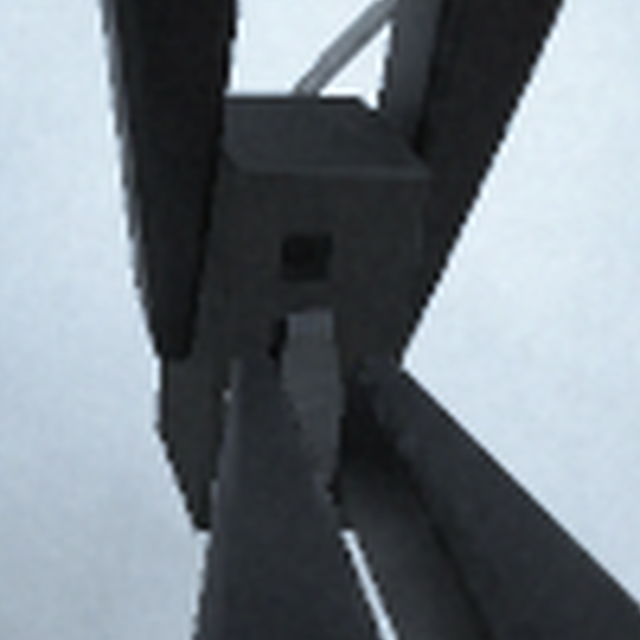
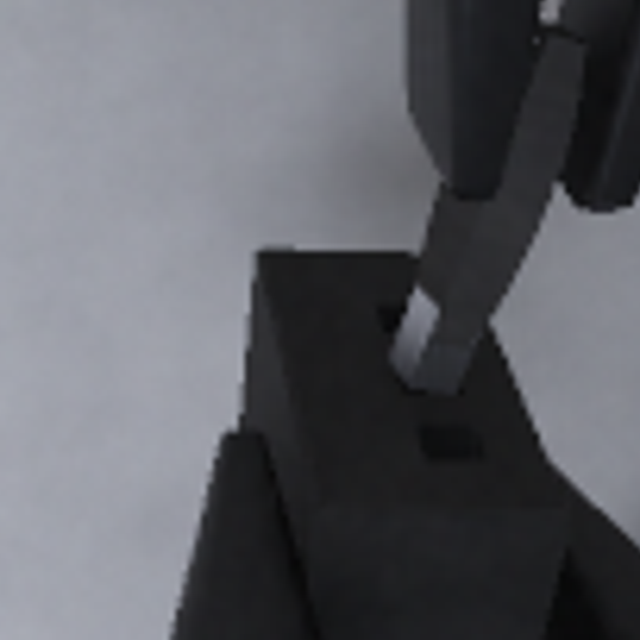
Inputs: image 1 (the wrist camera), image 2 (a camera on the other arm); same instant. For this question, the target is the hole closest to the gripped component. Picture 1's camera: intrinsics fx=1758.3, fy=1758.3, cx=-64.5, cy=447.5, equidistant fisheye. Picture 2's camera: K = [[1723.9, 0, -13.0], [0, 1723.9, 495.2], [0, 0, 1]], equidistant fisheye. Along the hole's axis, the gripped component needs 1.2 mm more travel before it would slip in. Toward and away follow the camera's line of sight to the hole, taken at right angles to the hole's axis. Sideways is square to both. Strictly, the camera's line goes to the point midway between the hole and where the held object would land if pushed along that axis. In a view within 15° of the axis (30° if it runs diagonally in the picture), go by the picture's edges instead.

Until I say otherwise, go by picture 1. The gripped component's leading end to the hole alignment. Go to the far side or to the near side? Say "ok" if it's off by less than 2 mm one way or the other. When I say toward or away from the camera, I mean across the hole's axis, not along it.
ok
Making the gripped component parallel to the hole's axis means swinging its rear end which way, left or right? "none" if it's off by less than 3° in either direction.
right
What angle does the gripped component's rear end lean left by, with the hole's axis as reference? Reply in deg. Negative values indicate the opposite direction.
14
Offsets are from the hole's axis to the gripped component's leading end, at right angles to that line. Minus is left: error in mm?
2.3 mm
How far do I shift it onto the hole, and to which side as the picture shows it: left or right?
2.3 mm to the left
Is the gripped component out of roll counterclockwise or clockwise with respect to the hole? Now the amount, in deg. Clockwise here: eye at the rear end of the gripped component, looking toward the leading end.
Unclear from this view: somewhere between 15° clockwise and 19° counterclockwise. A closer look or another angle would help.
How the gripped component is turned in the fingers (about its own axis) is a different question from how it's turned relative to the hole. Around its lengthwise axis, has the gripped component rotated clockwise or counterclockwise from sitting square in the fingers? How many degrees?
Unclear from this view: somewhere between 12° clockwise and 22° counterclockwise. A closer look or another angle would help.
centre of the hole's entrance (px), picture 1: (295, 344)
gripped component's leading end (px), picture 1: (311, 330)
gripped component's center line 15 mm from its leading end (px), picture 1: (311, 401)
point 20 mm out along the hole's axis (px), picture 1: (343, 429)
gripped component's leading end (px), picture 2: (421, 377)
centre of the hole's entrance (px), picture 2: (427, 376)
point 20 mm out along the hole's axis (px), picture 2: (457, 178)
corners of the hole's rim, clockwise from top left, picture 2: (392, 359), (451, 360), (463, 393), (403, 392)
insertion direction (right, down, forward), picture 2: [0.00, 0.80, 0.59]
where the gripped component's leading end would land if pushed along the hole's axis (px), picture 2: (419, 389)
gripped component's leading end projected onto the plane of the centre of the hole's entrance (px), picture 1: (308, 325)
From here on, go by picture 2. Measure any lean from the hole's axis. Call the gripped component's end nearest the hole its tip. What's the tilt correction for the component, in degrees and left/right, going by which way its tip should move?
12° right
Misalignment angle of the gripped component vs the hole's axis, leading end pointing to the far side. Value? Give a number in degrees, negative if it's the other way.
-9
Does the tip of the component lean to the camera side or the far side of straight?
It leans to the camera side, by 9°.
